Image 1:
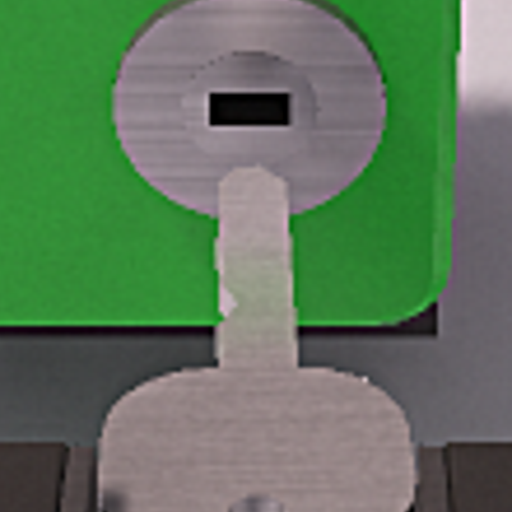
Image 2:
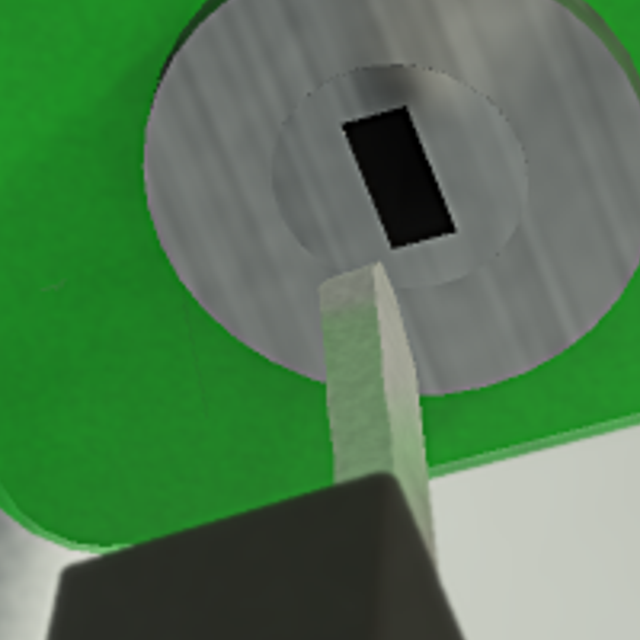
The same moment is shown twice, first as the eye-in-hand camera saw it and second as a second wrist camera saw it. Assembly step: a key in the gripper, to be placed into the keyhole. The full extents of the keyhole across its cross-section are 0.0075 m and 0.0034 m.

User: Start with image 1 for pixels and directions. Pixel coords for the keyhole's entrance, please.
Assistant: (249, 109)
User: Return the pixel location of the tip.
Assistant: (247, 179)
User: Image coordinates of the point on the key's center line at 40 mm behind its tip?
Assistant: (255, 450)
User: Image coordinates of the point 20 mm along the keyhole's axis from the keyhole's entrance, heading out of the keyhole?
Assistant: (246, 243)
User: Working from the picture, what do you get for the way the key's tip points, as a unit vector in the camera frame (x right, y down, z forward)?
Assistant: [-0.03, -0.29, 0.96]
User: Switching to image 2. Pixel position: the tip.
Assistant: (361, 287)
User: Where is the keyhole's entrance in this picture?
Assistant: (399, 177)
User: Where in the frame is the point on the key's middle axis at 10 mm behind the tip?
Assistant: (372, 405)
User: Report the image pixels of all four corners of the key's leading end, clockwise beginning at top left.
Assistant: (327, 279), (380, 261), (395, 295), (342, 313)
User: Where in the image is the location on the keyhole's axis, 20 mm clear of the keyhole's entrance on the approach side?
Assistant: (363, 410)
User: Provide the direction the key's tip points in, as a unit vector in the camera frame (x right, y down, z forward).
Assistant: [-0.08, -0.36, 0.93]
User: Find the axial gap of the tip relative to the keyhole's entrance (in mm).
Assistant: 9.5 mm
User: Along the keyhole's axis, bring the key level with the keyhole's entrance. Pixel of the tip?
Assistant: (378, 182)
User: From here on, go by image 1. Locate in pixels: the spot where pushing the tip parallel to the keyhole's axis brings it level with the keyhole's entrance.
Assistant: (249, 118)
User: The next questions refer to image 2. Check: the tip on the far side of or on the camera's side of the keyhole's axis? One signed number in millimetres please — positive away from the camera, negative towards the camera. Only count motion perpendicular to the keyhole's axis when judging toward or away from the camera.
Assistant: +0.5
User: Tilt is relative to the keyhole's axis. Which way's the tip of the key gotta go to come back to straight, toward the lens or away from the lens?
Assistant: Toward
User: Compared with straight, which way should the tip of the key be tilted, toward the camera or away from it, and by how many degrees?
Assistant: Toward the camera, 2°
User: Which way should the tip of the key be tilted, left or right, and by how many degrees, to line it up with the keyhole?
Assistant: Right, 8 degrees
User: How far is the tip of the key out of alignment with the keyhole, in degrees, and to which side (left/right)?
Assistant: 8 degrees, left
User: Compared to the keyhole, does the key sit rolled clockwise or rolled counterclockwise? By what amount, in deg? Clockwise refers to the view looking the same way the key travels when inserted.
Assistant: 0°
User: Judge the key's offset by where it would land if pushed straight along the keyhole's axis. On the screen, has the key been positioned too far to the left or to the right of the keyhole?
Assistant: It has been positioned too far to the left.
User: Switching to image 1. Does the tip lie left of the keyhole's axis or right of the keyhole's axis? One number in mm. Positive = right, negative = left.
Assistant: 0.0
